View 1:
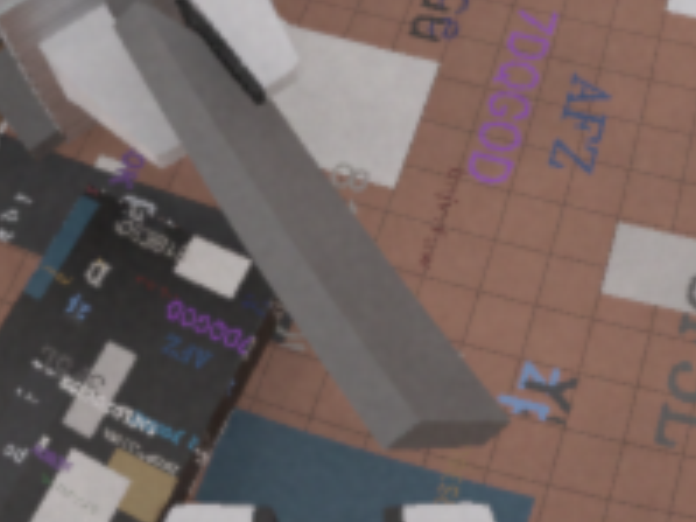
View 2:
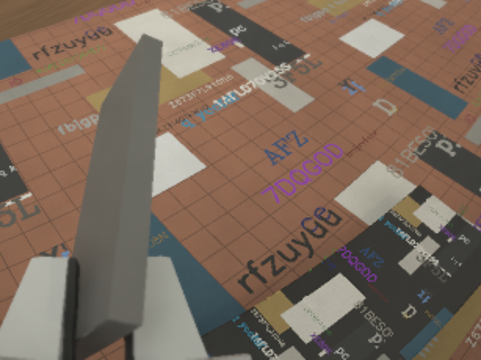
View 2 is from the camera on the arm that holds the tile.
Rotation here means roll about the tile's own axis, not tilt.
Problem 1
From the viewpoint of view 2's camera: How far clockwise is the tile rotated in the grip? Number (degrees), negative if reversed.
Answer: 26.4
